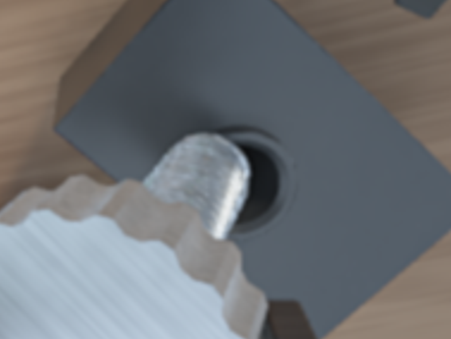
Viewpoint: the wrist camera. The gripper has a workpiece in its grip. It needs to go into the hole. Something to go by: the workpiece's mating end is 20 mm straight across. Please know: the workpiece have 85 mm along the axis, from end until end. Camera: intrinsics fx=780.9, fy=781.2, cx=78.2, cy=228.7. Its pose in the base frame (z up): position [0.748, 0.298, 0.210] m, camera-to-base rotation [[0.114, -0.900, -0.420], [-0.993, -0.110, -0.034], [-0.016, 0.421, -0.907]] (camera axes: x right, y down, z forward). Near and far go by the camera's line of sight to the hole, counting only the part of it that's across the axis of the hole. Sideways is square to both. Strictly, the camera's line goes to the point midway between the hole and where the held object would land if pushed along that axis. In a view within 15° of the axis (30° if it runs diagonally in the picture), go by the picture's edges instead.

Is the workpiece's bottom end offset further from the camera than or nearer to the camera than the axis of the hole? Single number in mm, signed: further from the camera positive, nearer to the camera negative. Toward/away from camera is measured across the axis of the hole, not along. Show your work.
Tip at (206, 174), hole at (238, 188)
Gap along the axis ≈ 6.1 mm
Pushed straight in, it lands at (203, 165)
Its miss has a component of 34.8 px nearer to the camera
Scale that way ≈ 3.89 px/mm
Offset = 34.8 / 3.89 = 8.9 mm
Answer: -8.9
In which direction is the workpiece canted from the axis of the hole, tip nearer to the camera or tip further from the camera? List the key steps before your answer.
Tip at (206, 174)
50 mm back along its center line: (147, 267)
If it were straight, that would be at (245, 279)
The difference has a component of 39.1 px nearer to the camera
At about 5.13 px/mm, that's 39.1 / 5.13 = 7.6 mm
Its back end leans asin(7.6 / 50) = 9° that way, so its tip points further from the camera
Answer: Further
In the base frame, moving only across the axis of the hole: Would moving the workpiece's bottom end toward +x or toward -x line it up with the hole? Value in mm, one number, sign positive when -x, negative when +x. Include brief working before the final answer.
Move to the right ≈ 5.4 mm, along [0.52, -0.85, 0.00]
Move further from the camera ≈ 9.0 mm, along [-0.85, -0.52, 0.00]
x: 5.4 × 0.52 + 9.0 × -0.85 = -4.8 mm
Answer: 4.8
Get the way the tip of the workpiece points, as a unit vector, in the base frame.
[0.02, -0.33, -0.94]
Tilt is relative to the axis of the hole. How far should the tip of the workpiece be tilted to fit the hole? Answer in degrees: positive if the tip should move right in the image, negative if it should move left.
-17°
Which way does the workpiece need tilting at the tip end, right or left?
Left
